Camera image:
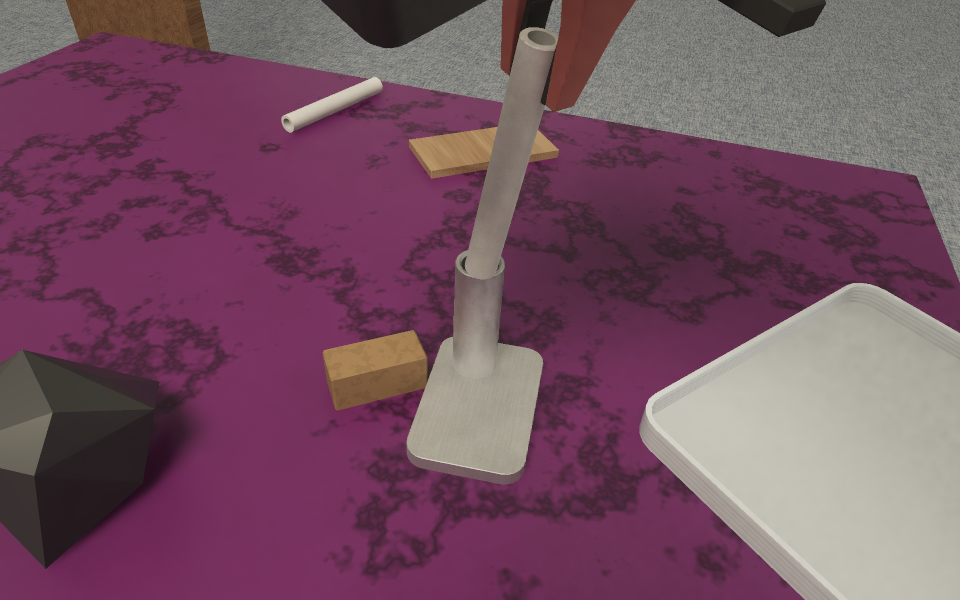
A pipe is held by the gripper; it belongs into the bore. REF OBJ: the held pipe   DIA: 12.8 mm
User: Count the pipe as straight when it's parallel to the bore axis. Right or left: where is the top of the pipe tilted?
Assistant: right

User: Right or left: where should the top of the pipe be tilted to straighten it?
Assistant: left

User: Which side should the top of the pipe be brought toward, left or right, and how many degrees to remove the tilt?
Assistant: Left, 8.0°

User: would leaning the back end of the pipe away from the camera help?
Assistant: yes

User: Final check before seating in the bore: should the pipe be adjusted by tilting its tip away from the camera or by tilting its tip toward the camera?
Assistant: It should be adjusted by tilting its tip 8.4° toward the camera.

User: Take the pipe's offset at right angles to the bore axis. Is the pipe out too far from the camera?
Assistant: No

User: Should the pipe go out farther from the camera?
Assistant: Yes

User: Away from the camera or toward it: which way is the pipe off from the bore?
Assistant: toward
